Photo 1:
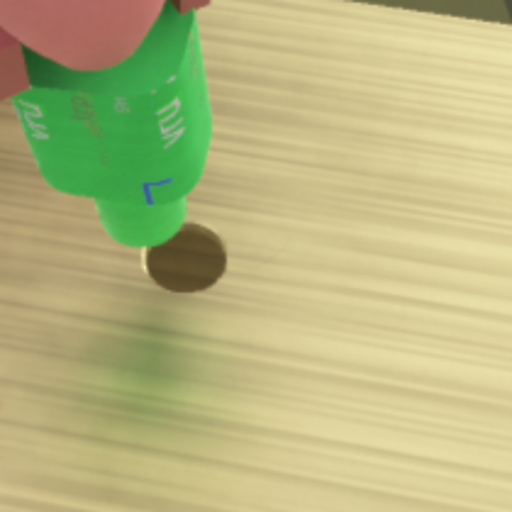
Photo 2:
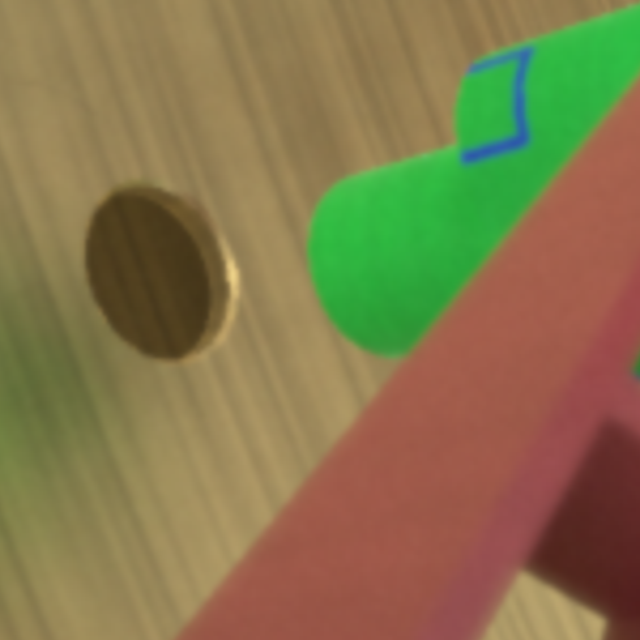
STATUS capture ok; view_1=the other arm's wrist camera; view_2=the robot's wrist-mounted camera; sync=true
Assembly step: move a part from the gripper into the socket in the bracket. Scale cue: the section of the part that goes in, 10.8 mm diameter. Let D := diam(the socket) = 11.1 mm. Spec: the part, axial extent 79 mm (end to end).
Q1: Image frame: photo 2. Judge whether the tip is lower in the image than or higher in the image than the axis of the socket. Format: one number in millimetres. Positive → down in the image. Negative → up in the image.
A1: 4.2
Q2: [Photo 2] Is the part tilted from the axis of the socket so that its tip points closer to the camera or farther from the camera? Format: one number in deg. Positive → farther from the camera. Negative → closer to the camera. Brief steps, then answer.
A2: Tip at [371, 267]
10 mm back along its center line: [500, 233]
If it were straight, that would be at [488, 224]
The difference has a component of 7.7 px farther from the camera
At about 12.08 px/mm, that's 7.7 / 12.08 = 0.6 mm
Its tail end leans asin(0.6 / 10) = 3° that way, so its tip points closer to the camera
=> -3
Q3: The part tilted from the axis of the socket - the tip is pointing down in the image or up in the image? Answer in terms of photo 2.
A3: Up
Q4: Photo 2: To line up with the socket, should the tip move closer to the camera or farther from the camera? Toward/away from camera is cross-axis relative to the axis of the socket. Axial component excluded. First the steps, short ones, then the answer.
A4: Photo 2: tip at [371, 267], socket at [162, 270]
Photo 1: tip at [143, 211], socket at [185, 255]
Let g be the gap along the axis, d the offset away from photo 2's camera, and s the offset downward in photo 2
s ≈ 4.2 mm
In photo 2 it looks 11.4 mm out along the axis: 0.63 g + 0.78 d - 0.02 s = 11.4
In photo 1 it looks 5.7 mm out along the axis: 0.52 g - 0.83 d + 0.19 s = 5.7
Solving: g = 14.4 mm, d = 3.1 mm
=> Closer
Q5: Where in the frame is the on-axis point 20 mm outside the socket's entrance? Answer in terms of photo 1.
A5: [181, 168]
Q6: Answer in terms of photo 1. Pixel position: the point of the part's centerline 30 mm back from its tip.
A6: [102, 59]
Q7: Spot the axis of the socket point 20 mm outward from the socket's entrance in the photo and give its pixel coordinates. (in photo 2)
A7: [371, 186]
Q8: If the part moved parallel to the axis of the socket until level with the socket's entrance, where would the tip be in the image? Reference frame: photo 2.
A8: [224, 321]
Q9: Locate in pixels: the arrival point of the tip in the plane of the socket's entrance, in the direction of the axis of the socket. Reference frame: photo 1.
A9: [150, 271]
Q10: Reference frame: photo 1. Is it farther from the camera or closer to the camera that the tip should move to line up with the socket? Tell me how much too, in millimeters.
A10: Farther, 2.0 mm
